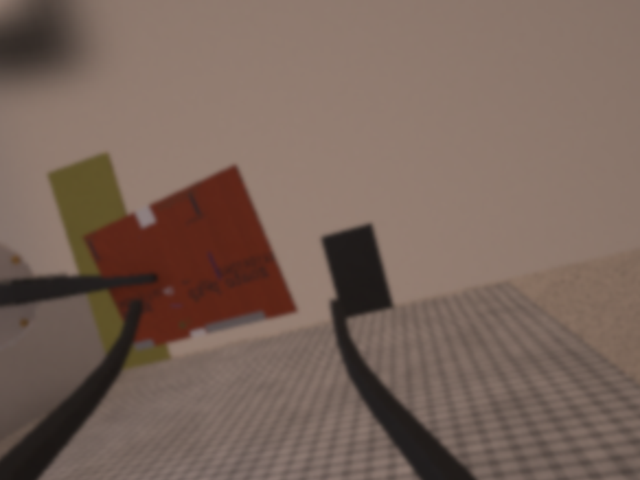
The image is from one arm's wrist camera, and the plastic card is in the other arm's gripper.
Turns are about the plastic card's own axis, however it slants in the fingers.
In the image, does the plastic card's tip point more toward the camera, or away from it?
toward
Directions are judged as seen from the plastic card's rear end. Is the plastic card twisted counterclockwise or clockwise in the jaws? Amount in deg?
clockwise, 15°
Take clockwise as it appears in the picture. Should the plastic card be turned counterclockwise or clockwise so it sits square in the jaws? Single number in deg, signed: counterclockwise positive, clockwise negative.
-15
